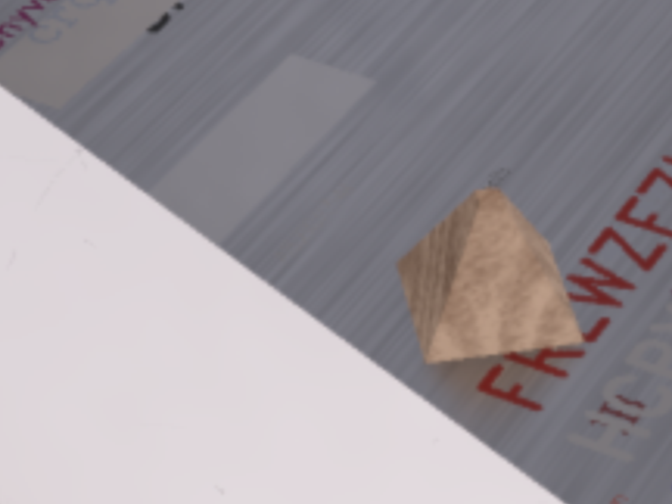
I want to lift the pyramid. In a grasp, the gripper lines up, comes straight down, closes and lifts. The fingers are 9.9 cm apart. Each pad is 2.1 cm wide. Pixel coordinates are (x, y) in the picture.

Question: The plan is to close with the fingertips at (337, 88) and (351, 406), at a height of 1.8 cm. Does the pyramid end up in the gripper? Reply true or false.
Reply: false
